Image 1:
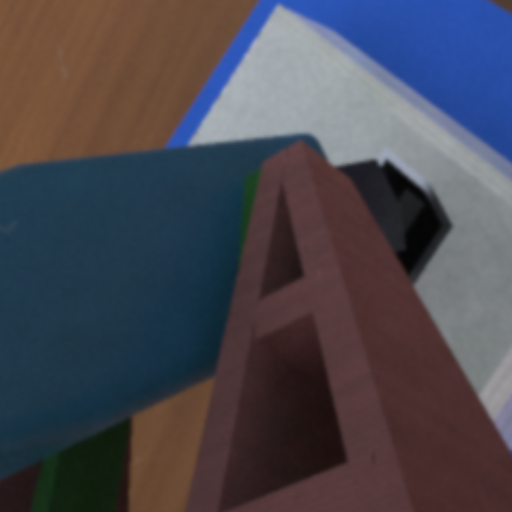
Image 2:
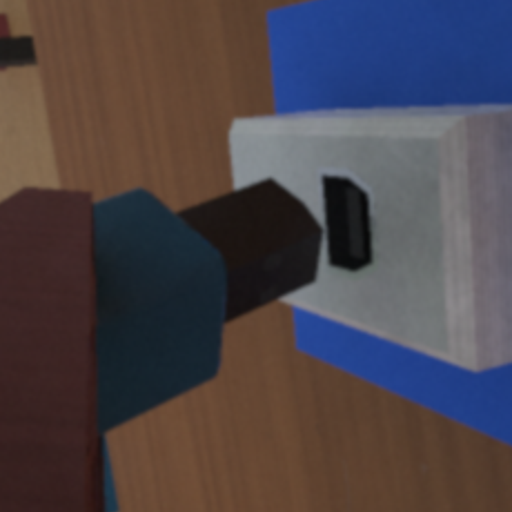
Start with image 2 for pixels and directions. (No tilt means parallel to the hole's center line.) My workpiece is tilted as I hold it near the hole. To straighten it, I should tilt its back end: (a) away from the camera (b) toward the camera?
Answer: a
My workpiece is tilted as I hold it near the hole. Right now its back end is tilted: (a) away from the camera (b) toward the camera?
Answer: b
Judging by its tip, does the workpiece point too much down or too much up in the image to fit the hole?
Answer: up
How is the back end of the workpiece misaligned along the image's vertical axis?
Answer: Tilted down
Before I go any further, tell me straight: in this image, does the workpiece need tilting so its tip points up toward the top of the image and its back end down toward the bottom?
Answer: No
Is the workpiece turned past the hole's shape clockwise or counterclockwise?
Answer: clockwise
